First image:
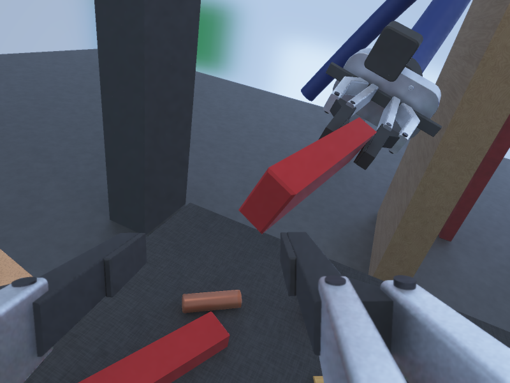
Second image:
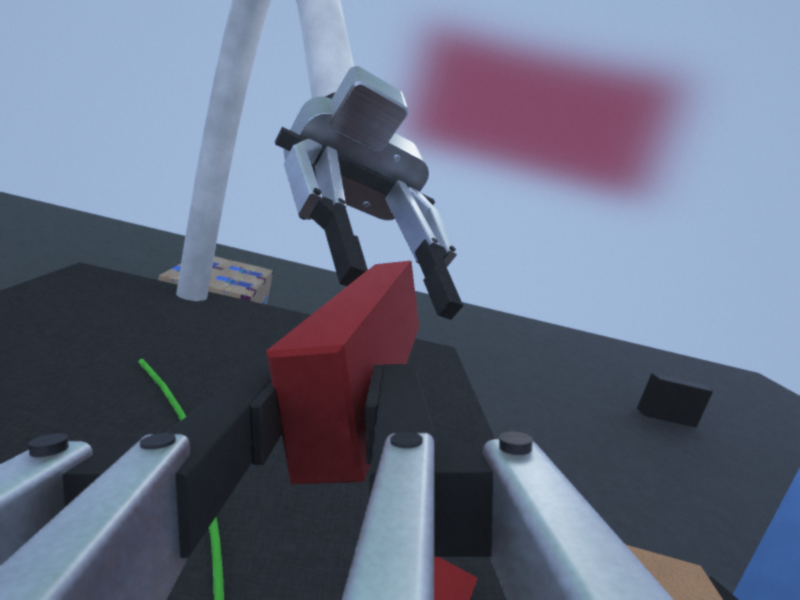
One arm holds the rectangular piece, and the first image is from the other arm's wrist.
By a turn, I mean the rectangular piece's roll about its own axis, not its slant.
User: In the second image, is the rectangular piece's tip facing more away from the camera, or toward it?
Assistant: Away
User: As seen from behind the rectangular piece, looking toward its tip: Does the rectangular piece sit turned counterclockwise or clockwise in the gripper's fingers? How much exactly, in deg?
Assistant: 7 deg counterclockwise
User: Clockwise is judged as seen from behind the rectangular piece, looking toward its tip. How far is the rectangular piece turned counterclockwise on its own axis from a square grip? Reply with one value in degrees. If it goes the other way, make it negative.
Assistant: +7
